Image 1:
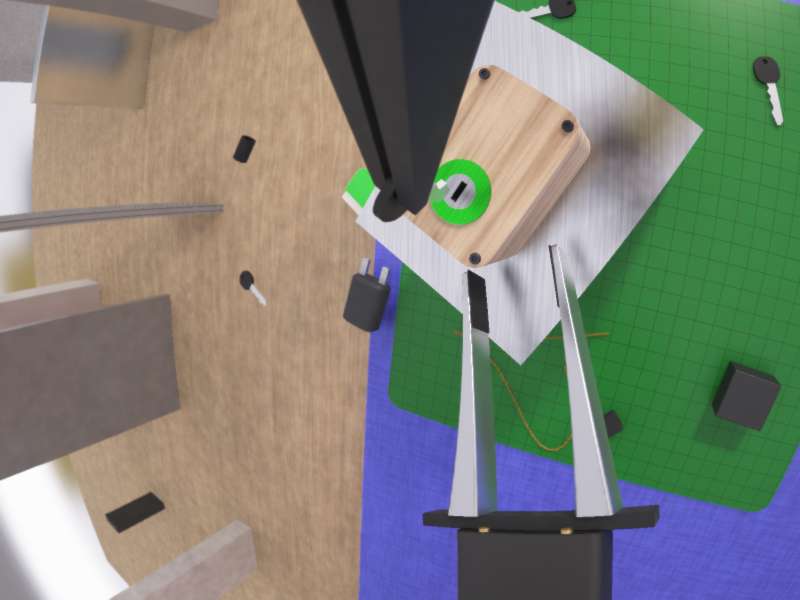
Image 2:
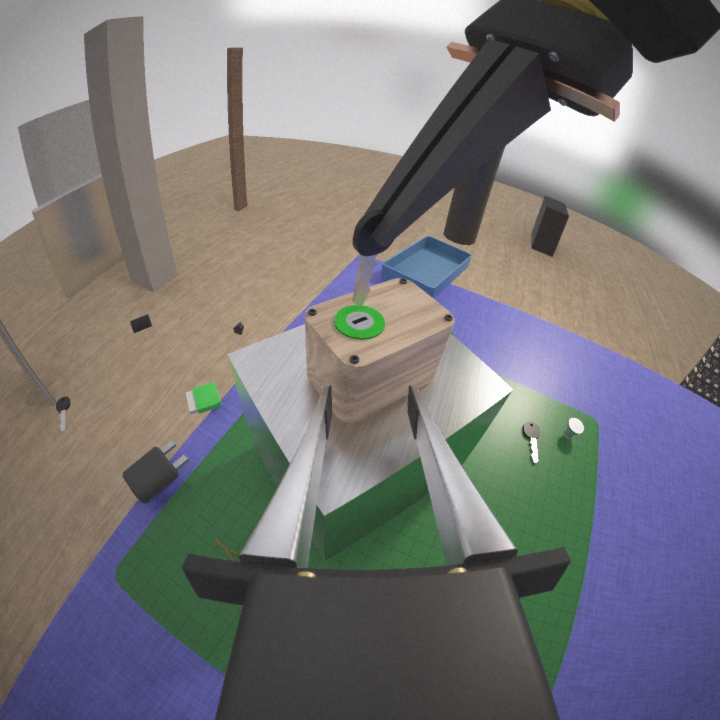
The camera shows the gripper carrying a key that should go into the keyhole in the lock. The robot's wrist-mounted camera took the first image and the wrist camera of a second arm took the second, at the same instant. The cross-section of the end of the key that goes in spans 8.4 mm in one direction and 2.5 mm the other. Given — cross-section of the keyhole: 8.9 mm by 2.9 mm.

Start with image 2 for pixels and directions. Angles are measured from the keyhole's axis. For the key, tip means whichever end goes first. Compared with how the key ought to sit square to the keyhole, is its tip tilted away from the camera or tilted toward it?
Away from the camera
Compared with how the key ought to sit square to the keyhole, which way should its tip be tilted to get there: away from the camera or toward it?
Toward it
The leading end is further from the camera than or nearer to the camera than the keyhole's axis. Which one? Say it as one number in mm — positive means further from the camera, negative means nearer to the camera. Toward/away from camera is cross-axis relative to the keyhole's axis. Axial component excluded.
+0.1
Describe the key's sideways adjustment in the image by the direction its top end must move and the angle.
Left, 5.2°
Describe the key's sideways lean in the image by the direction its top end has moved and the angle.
Right, 5.2°
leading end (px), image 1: (445, 190)
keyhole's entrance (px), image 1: (458, 191)
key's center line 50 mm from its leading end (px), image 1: (391, 189)
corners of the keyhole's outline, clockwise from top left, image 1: (461, 180), (467, 184), (455, 202), (450, 198)
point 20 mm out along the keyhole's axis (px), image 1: (438, 189)
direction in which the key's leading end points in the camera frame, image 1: [0.40, -0.22, 0.89]
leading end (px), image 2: (359, 304)
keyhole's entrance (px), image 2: (359, 320)
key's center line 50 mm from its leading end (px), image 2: (379, 217)
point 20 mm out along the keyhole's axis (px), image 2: (363, 289)
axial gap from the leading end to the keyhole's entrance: 10.4 mm
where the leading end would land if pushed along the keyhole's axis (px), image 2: (357, 319)
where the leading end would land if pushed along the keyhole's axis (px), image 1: (455, 192)
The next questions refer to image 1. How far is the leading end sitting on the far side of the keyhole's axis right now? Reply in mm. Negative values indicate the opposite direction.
+1.2
